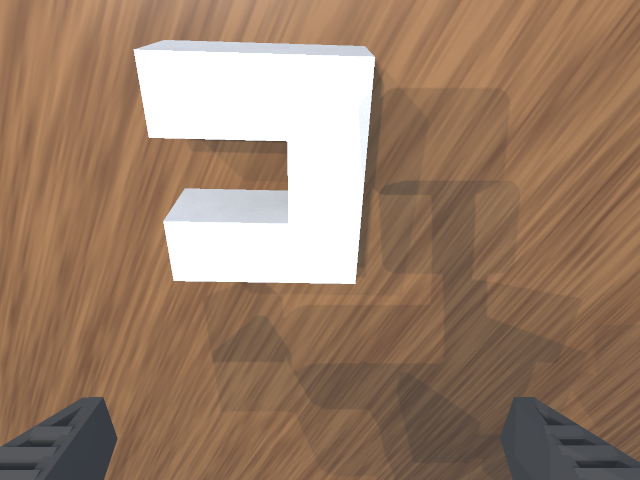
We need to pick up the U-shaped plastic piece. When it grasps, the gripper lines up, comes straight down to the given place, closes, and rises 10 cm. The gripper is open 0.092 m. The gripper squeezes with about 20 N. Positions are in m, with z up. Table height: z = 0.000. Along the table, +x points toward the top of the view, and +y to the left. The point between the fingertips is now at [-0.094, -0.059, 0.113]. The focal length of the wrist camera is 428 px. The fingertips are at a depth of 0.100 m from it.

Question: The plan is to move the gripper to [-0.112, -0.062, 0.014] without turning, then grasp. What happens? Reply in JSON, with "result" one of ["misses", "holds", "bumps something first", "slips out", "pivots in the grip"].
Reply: {"result": "bumps something first"}

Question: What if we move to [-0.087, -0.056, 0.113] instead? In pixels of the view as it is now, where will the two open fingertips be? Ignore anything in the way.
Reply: [87, 400] and [496, 400]

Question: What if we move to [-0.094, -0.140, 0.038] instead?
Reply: [401, 248] and [637, 249]
